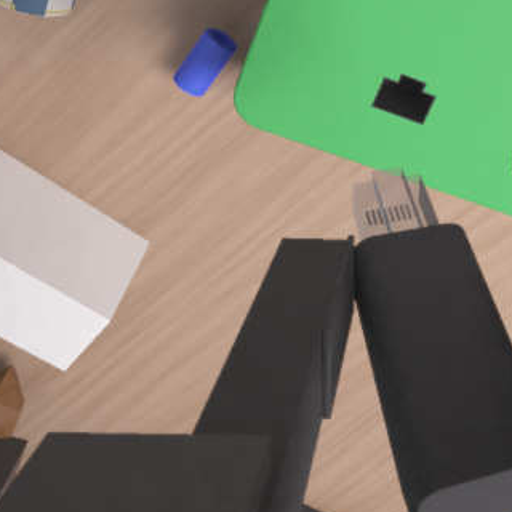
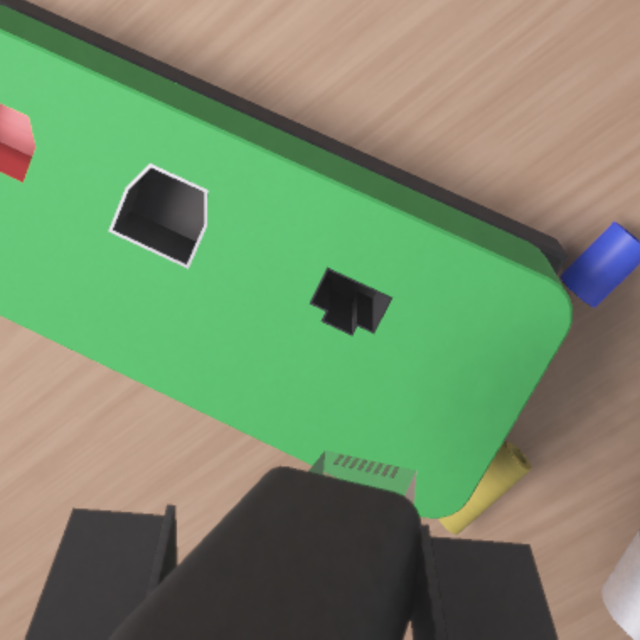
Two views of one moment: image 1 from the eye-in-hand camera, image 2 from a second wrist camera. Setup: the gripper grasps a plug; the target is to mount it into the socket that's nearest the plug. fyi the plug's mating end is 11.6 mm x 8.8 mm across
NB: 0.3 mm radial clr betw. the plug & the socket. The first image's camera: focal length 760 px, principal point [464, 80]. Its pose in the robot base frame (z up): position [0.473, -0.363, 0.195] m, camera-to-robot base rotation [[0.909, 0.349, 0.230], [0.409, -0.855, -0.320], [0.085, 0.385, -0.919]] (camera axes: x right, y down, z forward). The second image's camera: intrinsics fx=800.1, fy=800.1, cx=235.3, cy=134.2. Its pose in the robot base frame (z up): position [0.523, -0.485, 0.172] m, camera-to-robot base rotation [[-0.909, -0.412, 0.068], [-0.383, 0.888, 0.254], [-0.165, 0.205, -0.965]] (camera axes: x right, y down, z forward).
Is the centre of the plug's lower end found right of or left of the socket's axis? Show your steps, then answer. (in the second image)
Tip at [368, 485], socket at [350, 300]
Gap along the axis ≈ 47.0 mm
Pushed straight in, it lands at [369, 323]
Its miss has a component of 20.1 px right
Scale that way ≈ 5.58 px/mm
Offset = 20.1 / 5.58 = 3.6 mm
So: right

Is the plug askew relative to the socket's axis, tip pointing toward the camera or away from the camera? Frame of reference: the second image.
away

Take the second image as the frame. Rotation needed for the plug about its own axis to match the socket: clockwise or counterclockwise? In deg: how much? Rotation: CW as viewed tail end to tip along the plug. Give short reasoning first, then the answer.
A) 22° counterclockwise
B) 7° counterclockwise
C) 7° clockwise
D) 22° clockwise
Across its tip, its midline runs from [323, 475] to [415, 496]
Matched to the socket, that would run from [328, 458] to [410, 513]
So it's rolled about 22° counterclockwise
So: D

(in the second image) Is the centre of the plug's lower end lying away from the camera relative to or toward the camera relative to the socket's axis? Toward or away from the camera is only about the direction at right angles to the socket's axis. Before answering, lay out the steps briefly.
The second image: tip at [368, 485], socket at [350, 300]
The first image: tip at [386, 191], socket at [403, 101]
Let g be the gap along the axis, d the offset away from the second image's camera, and s the offset to the right in the second image
s ≈ 3.6 mm
In the second image it looks 22.5 mm out along the axis: 0.4 g + 0.92 d - 0.03 s = 22.5
In the first image it looks 15.4 mm out along the axis: 0.41 g - 0.91 d - 0.02 s = 15.4
Solving: g = 47.0 mm, d = 4.2 mm
So: away

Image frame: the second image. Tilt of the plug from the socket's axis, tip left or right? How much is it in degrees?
right, 13°

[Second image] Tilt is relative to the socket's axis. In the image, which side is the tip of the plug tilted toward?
Right
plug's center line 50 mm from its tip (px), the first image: [478, 473]
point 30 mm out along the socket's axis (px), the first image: [405, 164]
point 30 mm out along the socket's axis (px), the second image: [345, 384]
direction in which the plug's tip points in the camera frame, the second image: [0.38, 0.03, 0.92]
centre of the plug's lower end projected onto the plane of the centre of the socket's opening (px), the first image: [387, 84]

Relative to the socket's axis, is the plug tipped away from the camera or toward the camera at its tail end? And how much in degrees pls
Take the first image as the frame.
away, 13°

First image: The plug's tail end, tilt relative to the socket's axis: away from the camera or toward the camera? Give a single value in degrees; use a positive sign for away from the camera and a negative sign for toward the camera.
+13

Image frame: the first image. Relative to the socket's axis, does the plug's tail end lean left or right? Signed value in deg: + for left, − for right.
-13

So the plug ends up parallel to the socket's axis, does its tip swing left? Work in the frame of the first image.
no
